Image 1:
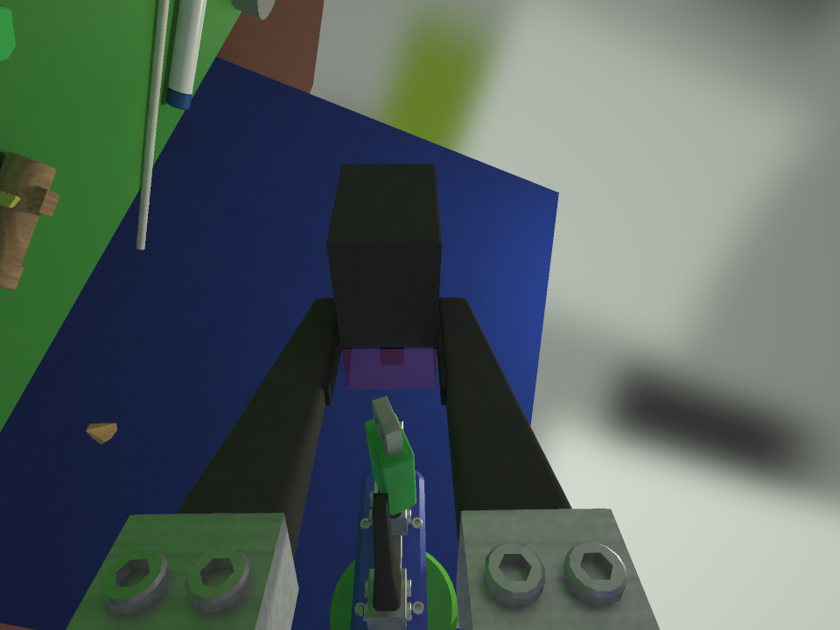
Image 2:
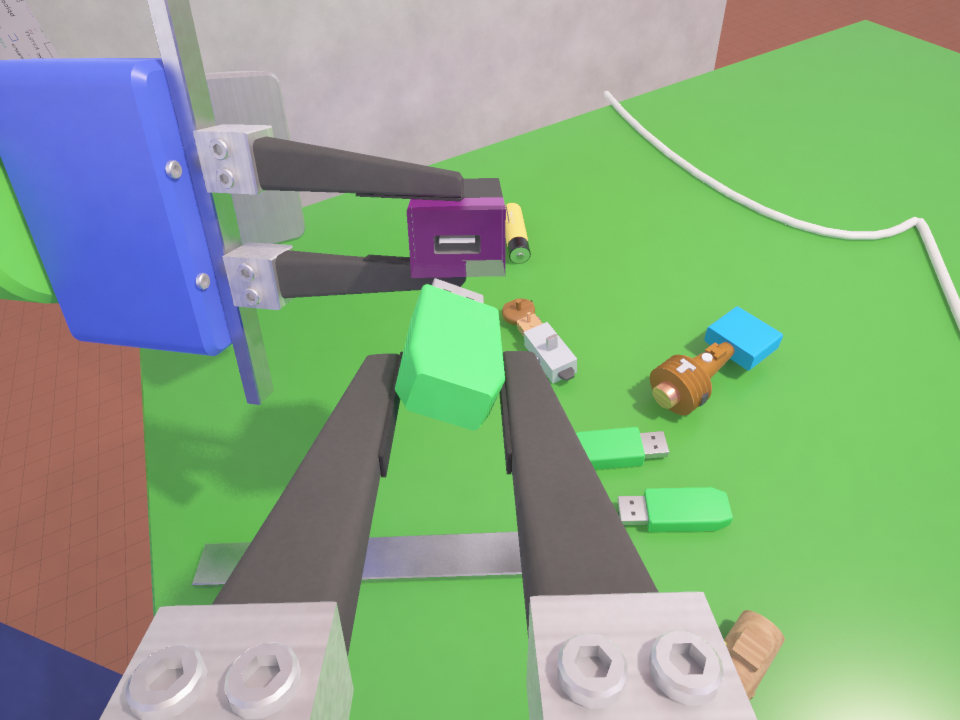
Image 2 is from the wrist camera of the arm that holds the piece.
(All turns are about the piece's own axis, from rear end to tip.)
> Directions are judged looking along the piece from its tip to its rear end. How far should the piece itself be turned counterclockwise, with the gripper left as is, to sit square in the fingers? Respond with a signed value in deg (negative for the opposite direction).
-21.5
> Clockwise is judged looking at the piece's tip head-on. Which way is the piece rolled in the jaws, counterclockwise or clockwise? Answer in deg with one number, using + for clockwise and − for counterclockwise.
-21.5
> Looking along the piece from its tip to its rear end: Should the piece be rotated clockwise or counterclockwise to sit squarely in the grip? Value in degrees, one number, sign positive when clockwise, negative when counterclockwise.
21.5
